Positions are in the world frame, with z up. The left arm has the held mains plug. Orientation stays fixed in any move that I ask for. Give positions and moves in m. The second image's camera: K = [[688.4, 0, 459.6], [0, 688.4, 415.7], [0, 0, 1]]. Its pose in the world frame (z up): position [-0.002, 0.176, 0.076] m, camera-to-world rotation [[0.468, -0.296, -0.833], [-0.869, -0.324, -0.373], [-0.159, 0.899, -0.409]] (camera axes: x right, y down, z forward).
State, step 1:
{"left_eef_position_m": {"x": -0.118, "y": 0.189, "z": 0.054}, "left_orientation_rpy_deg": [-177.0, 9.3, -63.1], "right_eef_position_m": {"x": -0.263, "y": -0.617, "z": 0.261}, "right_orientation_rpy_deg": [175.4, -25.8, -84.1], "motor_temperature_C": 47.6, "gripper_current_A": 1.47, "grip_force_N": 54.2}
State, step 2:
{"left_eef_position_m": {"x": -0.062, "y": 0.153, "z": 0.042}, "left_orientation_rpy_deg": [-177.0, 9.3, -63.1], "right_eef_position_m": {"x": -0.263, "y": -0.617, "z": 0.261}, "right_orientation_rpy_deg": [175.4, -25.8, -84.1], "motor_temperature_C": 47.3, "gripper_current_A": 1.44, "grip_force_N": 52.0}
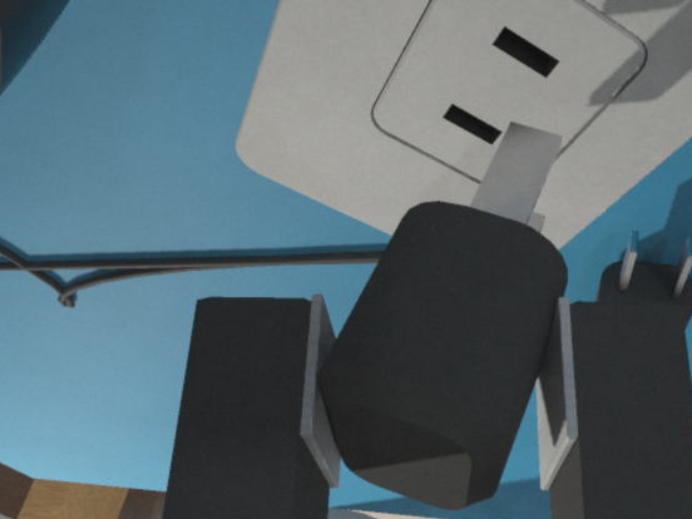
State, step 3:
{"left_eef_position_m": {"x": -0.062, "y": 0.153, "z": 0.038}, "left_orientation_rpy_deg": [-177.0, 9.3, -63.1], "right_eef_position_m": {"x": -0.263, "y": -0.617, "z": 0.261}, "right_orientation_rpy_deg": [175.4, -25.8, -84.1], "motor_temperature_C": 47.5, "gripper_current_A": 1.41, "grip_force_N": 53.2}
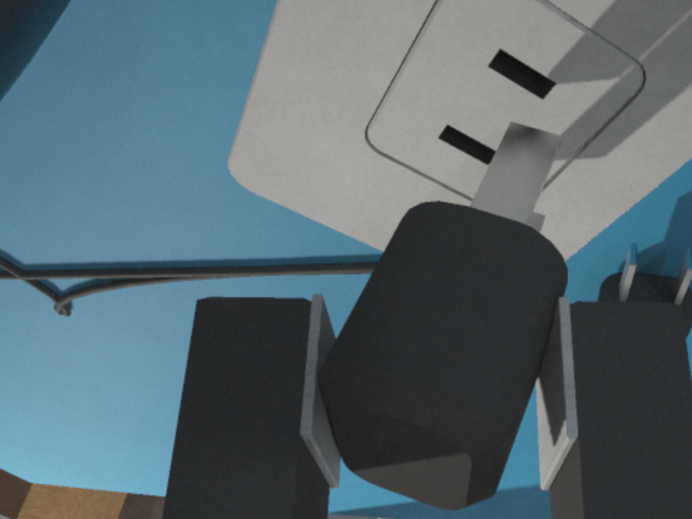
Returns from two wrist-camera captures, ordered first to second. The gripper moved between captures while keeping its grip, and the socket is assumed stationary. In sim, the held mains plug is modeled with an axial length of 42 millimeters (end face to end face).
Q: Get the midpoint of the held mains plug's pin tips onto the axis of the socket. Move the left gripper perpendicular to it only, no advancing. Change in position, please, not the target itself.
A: {"x": 0.003, "y": 0.007, "z": 0.000}
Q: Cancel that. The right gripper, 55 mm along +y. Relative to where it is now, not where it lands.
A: {"x": 0.000, "y": 0.055, "z": 0.000}
